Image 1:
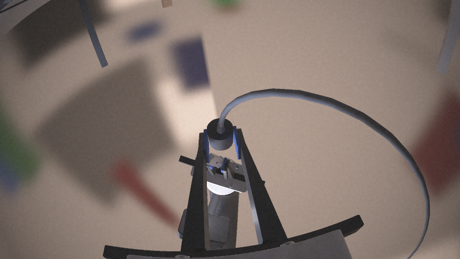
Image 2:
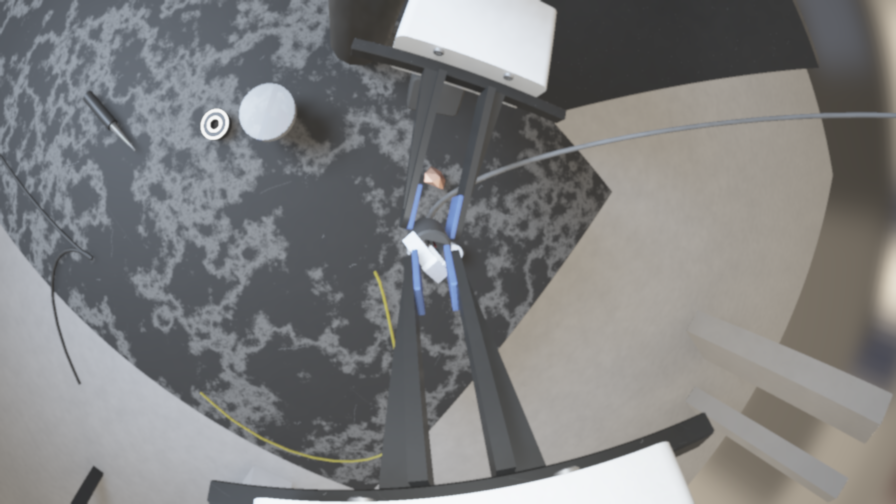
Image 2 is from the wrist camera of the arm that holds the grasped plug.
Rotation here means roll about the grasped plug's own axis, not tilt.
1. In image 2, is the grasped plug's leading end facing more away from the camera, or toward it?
away

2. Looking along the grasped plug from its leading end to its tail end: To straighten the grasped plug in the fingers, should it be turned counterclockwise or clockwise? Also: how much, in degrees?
counterclockwise, 26 degrees

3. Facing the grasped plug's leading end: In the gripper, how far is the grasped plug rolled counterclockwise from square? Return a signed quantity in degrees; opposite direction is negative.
-26
